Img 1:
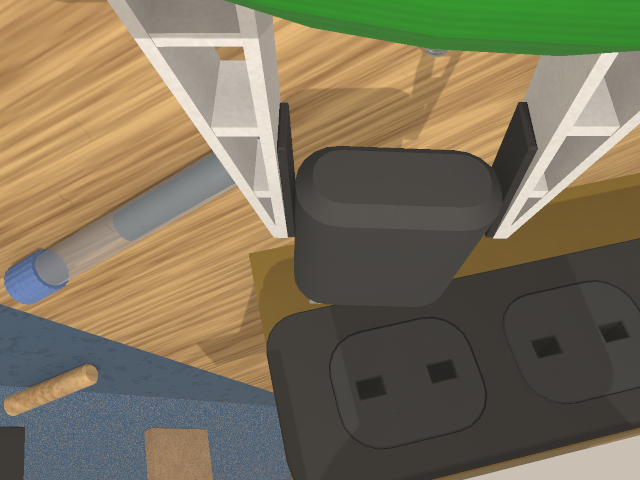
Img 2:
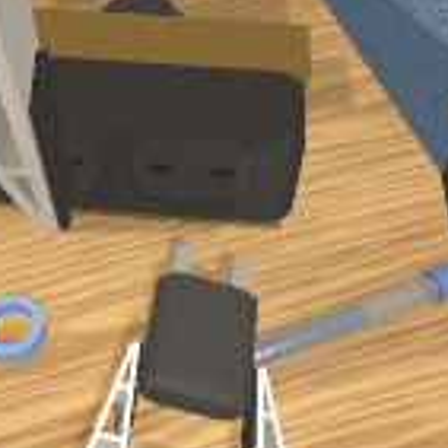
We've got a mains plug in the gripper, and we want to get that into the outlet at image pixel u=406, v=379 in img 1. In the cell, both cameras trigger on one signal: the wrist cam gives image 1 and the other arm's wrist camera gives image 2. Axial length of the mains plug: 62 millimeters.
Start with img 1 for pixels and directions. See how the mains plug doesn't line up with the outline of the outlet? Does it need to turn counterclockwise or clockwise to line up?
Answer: counterclockwise
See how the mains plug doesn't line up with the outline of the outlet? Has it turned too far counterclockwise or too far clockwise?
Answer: clockwise
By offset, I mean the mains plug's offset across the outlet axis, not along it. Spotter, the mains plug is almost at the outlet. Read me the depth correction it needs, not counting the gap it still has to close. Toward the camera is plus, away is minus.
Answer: +10.7 mm
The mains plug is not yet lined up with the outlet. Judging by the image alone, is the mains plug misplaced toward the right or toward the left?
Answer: Toward the left
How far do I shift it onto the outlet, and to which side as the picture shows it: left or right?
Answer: 18.0 mm to the right
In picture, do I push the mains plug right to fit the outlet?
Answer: Yes
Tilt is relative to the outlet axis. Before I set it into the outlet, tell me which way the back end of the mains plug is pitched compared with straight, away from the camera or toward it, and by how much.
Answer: Toward the camera by 3.1°
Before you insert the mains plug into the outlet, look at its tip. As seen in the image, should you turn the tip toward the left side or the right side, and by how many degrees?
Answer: The right side, 4.6 degrees
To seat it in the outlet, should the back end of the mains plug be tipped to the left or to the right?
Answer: left
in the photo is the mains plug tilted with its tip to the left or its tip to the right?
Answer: left
